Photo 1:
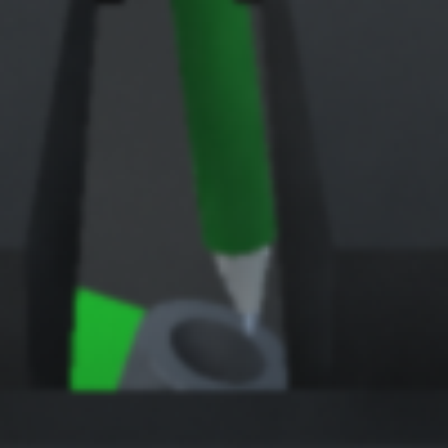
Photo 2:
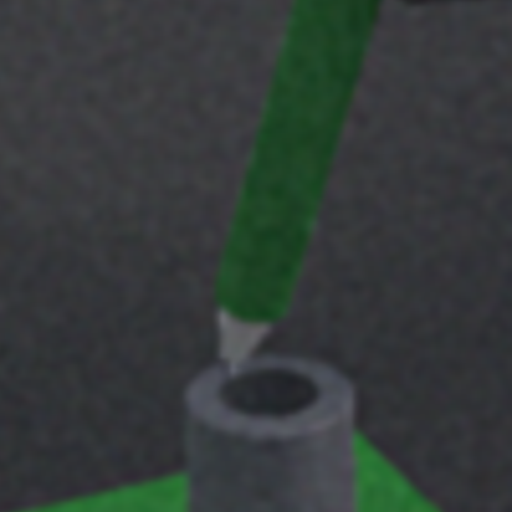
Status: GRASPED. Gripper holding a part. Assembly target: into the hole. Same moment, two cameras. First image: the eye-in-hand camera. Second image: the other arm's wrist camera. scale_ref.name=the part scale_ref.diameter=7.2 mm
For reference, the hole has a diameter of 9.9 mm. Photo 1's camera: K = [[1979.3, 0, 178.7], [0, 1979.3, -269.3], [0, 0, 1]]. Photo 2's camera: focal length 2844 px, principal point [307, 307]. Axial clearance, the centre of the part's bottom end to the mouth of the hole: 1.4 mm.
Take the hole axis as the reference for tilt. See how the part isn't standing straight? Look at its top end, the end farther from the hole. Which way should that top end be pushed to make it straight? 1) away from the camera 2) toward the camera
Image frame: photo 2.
1
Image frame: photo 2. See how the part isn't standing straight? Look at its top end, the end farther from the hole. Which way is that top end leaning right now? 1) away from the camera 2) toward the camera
2
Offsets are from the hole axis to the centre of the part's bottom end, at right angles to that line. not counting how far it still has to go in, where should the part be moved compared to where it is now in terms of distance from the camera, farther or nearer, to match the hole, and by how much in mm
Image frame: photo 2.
nearer, 1.4 mm
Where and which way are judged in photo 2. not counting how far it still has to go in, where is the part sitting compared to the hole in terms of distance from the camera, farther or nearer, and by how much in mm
farther, 1.4 mm
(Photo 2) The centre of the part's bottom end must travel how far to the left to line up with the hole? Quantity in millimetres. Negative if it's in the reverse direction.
-3.8
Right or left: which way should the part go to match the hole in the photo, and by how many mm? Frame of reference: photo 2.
Right, 3.8 mm
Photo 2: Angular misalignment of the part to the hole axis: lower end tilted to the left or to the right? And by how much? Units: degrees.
12° left
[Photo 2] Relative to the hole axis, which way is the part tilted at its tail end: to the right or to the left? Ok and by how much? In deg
12° right
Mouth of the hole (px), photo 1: [217, 350]
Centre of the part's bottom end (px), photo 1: [251, 330]
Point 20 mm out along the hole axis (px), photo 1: [279, 179]
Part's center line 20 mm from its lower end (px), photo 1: [229, 155]
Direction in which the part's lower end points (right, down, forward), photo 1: [0.12, 0.94, 0.32]
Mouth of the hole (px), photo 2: [269, 392]
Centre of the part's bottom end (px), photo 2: [229, 373]
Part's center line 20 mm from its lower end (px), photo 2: [270, 230]
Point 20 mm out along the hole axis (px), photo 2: [265, 203]
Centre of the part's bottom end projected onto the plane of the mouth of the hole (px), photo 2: [229, 386]
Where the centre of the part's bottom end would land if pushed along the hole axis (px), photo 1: [247, 342]
